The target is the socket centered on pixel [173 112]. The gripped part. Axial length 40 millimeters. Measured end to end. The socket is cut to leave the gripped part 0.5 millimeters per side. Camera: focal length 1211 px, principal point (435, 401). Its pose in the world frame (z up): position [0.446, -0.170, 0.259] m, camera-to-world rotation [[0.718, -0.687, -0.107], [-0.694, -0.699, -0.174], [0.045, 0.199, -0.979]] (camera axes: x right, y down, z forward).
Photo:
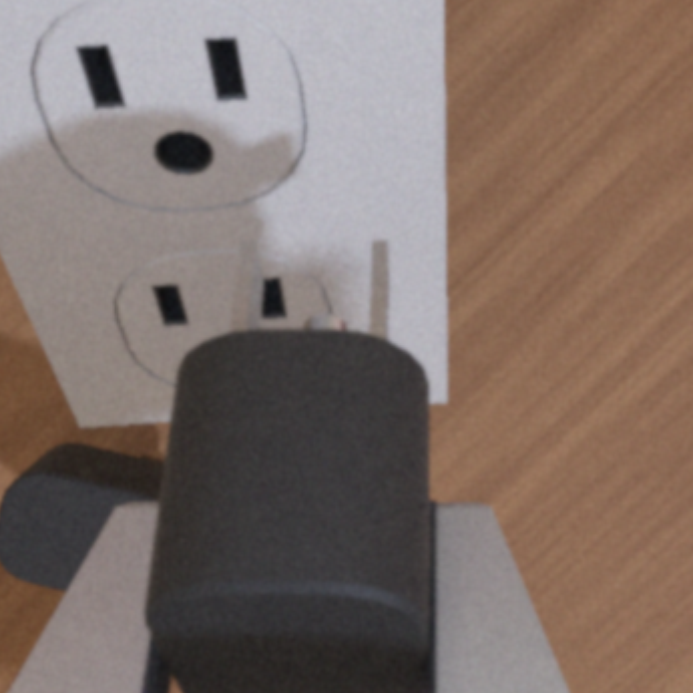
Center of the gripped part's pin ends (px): (321, 290)
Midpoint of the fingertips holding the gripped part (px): (307, 514)
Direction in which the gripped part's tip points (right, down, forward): [0.00, -0.84, 0.54]
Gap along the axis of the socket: 19.2 mm
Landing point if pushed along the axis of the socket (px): (317, 157)
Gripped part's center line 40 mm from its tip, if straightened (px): (330, 658)
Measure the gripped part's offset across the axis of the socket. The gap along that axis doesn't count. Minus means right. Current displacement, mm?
-15.5 mm
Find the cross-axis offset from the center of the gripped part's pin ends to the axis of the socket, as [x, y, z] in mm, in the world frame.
[-7.3, 13.6, 5.3]
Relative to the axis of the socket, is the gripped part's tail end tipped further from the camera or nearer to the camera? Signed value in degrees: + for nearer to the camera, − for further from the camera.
-3
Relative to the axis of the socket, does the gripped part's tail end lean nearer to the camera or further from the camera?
Further
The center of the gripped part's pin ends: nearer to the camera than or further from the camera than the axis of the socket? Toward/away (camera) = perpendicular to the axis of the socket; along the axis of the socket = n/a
Further
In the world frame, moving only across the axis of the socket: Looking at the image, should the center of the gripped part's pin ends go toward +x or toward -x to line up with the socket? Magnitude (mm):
-x, 7.3 mm
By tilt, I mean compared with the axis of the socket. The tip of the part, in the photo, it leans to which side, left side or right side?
right
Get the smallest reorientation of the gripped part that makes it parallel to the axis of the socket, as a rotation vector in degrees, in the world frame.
[0, 4, 3]
